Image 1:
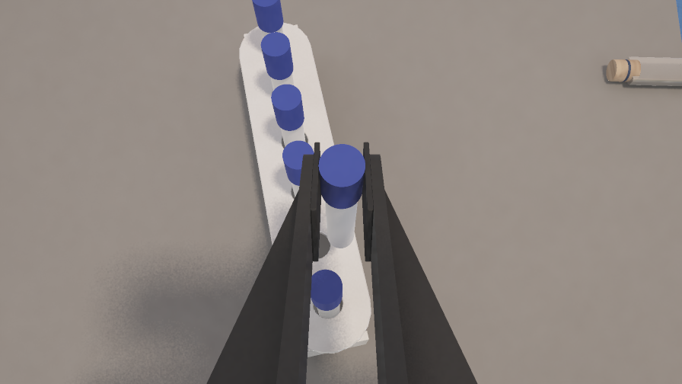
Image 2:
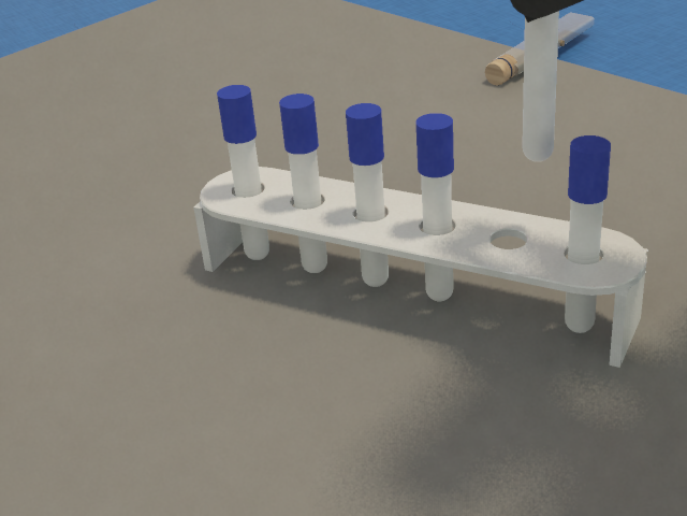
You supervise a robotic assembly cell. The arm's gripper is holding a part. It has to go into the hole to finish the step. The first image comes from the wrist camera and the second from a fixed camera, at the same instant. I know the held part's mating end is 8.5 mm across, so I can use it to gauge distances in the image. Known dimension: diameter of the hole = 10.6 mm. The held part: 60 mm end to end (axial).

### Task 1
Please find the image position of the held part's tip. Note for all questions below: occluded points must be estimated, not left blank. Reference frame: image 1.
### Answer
[340, 238]

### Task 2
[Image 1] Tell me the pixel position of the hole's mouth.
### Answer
[316, 244]

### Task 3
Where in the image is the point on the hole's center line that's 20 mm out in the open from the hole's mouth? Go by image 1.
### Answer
[313, 229]

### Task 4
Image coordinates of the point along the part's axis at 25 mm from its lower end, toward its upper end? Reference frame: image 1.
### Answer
[341, 214]

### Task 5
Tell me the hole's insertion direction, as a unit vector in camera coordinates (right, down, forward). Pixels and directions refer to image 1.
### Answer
[0.00, 0.35, 0.94]

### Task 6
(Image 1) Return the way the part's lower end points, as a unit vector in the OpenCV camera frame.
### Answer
[-0.01, 0.35, 0.94]

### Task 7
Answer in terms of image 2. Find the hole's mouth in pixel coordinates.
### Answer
[508, 238]

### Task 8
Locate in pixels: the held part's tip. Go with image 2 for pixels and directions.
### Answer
[537, 159]

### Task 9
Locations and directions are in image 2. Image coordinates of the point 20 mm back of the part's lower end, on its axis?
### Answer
[539, 93]

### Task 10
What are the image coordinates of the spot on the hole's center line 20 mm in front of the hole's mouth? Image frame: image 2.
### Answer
[509, 177]

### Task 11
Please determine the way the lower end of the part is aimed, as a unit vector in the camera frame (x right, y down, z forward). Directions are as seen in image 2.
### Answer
[0.08, 0.83, 0.55]

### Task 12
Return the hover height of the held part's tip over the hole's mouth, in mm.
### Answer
22.2

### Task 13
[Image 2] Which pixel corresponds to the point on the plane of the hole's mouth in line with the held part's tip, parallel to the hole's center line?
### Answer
[535, 227]

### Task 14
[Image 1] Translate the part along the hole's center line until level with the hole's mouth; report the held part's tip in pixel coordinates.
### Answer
[340, 254]

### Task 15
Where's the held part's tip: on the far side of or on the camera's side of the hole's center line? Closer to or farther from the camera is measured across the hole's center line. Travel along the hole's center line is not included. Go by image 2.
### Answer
far side
